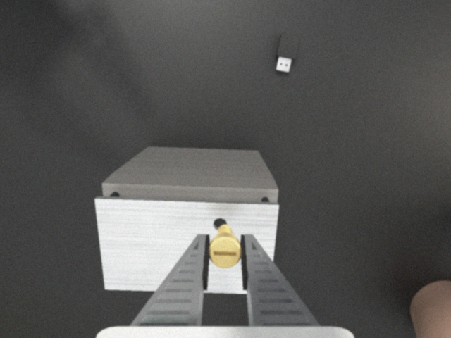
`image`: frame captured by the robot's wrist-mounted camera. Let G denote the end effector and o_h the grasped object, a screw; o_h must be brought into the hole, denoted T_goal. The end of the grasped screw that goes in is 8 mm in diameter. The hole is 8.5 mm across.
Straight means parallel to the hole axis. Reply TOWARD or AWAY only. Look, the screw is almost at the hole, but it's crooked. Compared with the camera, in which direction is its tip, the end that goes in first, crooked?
AWAY
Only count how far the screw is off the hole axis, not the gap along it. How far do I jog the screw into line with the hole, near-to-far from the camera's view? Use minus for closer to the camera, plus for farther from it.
+2 mm
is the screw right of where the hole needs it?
yes
